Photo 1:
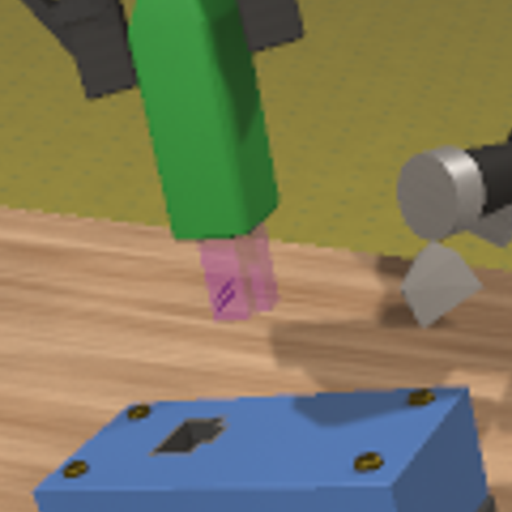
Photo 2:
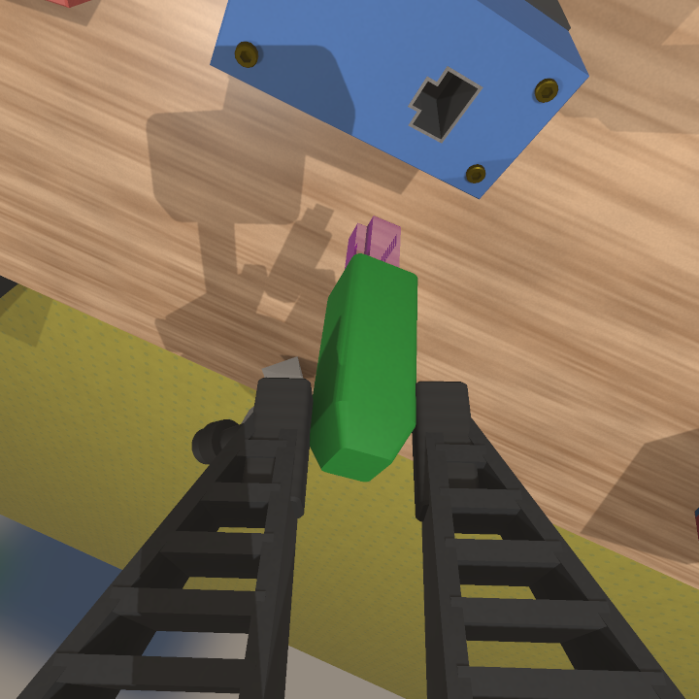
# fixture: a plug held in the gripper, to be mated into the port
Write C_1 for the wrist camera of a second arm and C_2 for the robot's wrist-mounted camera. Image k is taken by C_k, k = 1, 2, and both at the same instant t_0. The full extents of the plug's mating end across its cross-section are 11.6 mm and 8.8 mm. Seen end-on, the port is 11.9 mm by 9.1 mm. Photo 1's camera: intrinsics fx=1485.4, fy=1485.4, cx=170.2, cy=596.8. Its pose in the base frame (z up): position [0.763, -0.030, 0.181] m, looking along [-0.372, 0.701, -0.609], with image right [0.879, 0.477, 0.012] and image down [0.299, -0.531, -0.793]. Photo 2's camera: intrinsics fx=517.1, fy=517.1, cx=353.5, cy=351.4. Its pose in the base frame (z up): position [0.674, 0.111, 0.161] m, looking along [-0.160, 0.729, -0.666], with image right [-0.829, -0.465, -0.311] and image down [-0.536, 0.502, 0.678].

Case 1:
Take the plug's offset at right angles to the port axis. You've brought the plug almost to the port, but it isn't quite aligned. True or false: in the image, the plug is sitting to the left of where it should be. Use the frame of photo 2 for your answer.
True

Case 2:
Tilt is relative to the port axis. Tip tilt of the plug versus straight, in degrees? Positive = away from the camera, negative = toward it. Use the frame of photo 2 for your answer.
+2°

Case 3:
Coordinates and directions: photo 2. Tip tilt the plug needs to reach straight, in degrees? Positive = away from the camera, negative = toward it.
-2°

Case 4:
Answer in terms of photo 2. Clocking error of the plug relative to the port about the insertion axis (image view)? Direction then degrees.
CCW 4 deg

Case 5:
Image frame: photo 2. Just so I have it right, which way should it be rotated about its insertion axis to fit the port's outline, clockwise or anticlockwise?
Clockwise

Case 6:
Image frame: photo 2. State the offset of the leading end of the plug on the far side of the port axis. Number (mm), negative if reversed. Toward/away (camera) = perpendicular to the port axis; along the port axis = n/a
23

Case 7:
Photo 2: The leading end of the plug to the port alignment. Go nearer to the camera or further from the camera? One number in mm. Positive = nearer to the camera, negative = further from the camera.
23

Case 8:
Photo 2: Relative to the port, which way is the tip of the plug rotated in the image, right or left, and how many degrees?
Right, 3 degrees

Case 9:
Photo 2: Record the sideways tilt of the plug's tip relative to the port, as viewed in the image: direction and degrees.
Right, 3°
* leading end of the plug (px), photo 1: (245, 308)
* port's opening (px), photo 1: (187, 436)
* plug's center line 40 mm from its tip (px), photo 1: (196, 70)
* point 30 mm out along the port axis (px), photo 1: (135, 259)
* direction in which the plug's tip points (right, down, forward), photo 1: [0.22, 0.84, 0.49]
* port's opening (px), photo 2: (444, 107)
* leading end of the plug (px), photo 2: (375, 239)
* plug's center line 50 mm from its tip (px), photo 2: (357, 440)
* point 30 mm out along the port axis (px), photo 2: (458, 207)
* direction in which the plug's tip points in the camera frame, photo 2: [0.08, -0.79, 0.60]
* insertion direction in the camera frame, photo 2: [0.03, -0.81, 0.58]
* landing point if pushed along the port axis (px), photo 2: (375, 208)
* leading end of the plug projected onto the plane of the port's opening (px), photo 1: (259, 363)

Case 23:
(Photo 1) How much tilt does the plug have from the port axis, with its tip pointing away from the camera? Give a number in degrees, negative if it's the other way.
2

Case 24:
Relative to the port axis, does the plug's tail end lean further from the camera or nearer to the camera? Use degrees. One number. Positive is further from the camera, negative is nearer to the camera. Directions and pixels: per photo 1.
-2

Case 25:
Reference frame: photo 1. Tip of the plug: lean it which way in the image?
Right

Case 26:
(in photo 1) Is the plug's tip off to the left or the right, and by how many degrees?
The left, 3°
